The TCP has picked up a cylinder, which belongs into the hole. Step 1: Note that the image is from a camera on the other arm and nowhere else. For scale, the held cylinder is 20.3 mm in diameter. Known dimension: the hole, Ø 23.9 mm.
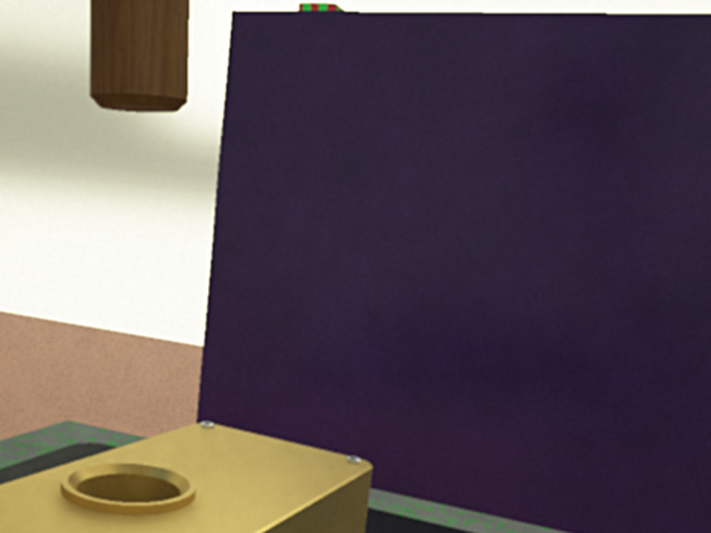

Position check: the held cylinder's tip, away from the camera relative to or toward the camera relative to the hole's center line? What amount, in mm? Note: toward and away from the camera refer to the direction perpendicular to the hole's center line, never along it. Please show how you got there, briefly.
Leading end at (139, 109), hole at (129, 481)
Gap along the axis ≈ 82.7 mm
Pushed straight in, it lands at (113, 486)
Its miss has a component of 5.6 px toward the camera
Scale that way ≈ 1.43 px/mm
Offset = 5.6 / 1.43 = 3.9 mm
=> Toward, 3.9 mm
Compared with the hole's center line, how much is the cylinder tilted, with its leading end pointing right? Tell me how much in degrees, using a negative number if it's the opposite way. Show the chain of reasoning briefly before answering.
Leading end at (139, 109)
10 mm back along its center line: (139, 58)
If it were straight, that would be at (142, 59)
The difference has a component of 3.0 px left
At about 4.91 px/mm, that's 3.0 / 4.91 = 0.6 mm
Its back end leans asin(0.6 / 10) = 3° that way, so its leading end points right
=> 3
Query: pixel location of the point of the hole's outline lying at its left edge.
(76, 479)
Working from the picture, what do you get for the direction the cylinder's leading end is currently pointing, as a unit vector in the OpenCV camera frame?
[-0.04, 0.98, 0.19]
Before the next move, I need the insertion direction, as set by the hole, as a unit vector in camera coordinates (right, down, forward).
[-0.10, 0.98, 0.18]
